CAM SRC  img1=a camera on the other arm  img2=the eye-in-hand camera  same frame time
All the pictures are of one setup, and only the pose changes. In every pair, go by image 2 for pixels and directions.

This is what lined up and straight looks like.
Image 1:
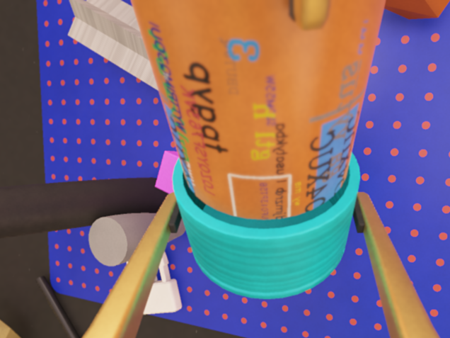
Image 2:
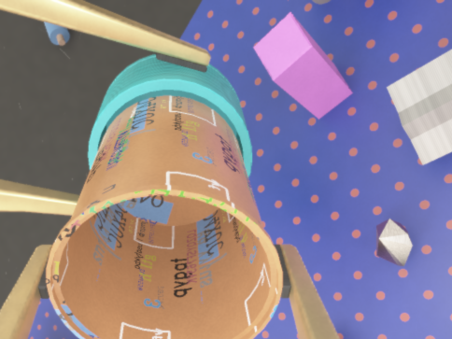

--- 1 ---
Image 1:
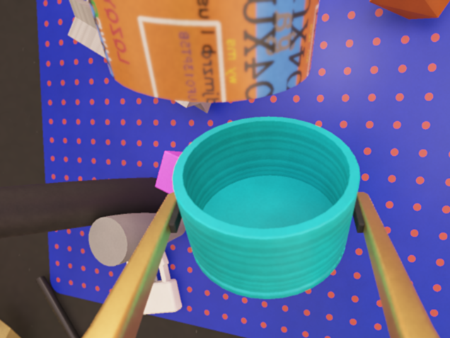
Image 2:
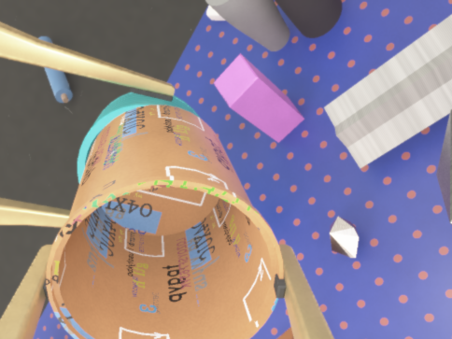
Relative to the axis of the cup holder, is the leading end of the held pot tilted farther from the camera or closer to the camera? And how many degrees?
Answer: closer, 3°
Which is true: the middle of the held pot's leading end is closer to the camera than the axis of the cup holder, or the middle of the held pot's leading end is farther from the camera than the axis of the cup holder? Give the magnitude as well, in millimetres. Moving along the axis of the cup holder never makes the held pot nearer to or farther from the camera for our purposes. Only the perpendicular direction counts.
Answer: closer, 13 mm
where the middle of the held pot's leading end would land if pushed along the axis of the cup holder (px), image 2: [162, 150]
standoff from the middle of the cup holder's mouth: 31 mm

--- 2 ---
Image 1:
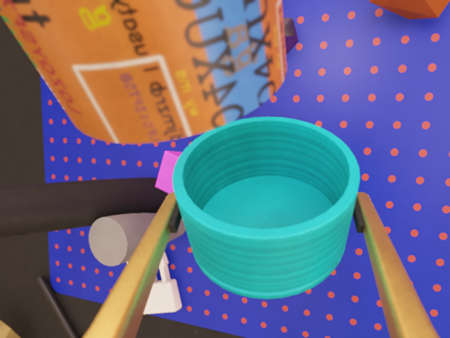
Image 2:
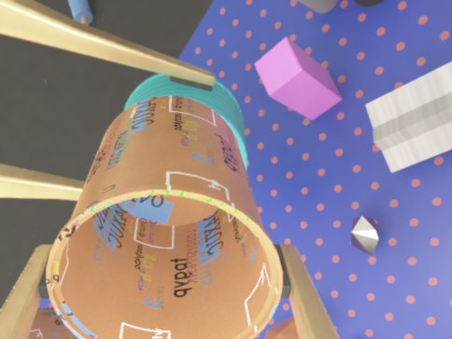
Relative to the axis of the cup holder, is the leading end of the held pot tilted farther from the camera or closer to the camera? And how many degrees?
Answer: farther, 7°
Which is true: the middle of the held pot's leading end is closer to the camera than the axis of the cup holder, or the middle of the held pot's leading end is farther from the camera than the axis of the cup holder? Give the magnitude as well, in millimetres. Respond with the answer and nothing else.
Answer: closer, 20 mm
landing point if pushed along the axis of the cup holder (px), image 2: [175, 123]
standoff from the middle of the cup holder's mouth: 31 mm

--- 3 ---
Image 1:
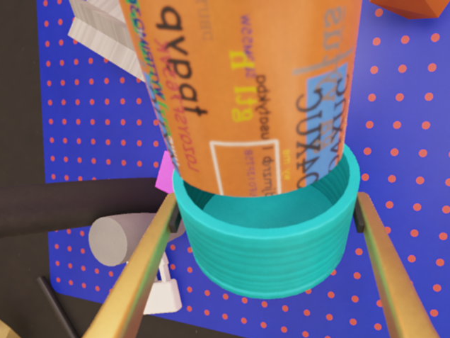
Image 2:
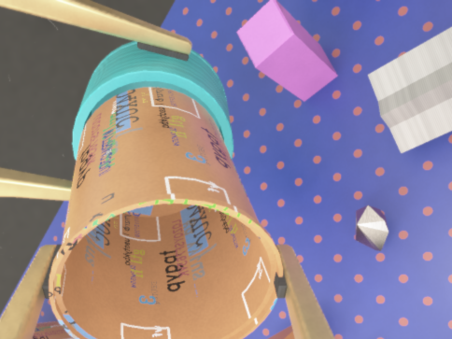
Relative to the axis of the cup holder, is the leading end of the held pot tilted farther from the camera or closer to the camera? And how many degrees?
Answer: farther, 1°
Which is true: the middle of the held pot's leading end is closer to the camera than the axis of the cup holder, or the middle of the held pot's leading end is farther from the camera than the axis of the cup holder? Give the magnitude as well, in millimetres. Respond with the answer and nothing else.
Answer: closer, 2 mm
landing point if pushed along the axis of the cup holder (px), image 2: [153, 147]
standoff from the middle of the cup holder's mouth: 9 mm
